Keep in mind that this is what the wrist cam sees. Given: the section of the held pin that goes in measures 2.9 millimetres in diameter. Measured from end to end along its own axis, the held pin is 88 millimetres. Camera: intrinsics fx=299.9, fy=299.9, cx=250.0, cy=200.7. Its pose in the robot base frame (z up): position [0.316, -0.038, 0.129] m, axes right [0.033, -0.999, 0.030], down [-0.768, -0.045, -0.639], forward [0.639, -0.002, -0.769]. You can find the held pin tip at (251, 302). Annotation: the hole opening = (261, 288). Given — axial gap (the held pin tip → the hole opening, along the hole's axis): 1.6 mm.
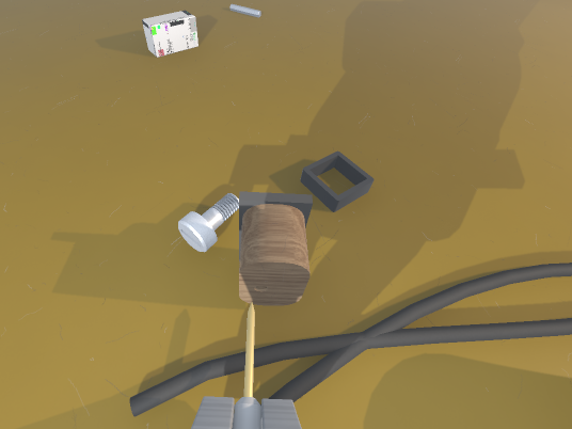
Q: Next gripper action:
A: Move the held pin 3.5 mm right and 9.0 mm closer to the camera. Then slide it straight in.
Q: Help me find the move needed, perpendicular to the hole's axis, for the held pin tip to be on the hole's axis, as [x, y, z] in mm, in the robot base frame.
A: [0.0, -3.2, 9.1]
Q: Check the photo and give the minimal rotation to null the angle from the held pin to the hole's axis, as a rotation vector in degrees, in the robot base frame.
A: [0, -1, 0]
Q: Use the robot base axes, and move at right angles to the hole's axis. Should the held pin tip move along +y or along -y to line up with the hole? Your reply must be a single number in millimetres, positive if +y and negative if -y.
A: -3.2
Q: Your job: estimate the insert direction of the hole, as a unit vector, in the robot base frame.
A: [1.00, 0.00, 0.00]
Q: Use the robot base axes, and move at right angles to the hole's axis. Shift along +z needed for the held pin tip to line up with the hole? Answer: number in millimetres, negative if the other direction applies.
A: 9.1
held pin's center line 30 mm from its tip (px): (248, 392)
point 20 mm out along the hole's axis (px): (260, 347)
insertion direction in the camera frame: [0.03, -0.77, 0.64]
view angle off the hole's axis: 66 degrees
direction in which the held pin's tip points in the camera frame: [0.04, -0.75, 0.65]
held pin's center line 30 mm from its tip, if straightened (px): (248, 393)
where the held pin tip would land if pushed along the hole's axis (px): (251, 298)
